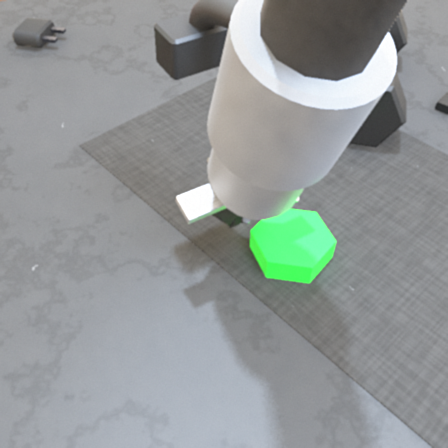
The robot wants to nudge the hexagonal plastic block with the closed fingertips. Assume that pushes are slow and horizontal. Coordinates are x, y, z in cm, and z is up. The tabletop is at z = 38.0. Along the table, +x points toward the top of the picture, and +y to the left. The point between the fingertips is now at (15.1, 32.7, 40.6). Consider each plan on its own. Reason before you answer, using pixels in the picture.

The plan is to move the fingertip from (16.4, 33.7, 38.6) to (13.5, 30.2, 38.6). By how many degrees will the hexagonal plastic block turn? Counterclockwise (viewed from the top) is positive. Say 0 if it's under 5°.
Center of mass: (291, 243)
Path: (221, 223) to (271, 254)
Looking along the push, its line passes 1.5 cm right of the center of mass.
Pushing on the right turns it counterclockwise.
Answer: 17

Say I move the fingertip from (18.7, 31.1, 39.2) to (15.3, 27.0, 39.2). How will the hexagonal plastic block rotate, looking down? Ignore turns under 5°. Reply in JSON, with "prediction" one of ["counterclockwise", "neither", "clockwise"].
Center of mass: (291, 243)
Path: (256, 194) to (316, 228)
Looking along the push, its line passes 2.1 cm left of the center of mass.
Pushing on the left turns it clockwise.
Answer: {"prediction": "clockwise"}

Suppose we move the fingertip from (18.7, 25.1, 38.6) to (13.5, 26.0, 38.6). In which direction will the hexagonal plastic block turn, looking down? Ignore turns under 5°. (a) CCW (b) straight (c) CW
Center of mass: (291, 243)
Path: (333, 200) to (331, 252)
Looking along the push, its line passes 2.8 cm left of the center of mass.
Pushing on the left turns it clockwise.
Answer: c

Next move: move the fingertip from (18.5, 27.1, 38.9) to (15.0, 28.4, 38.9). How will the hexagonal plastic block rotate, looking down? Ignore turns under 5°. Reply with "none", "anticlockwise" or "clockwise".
Center of mass: (291, 243)
Path: (308, 198) to (295, 233)
The line of the push goes through the center of mass.
That leaves almost no lever to turn it.
Answer: none

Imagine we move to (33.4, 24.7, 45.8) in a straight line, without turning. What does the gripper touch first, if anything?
Path of the gripper's tip: (236, 217) to (327, 19)
Height above the table: 2.6 cm to 7.8 cm
Nothing is in the way.
Answer: Nothing
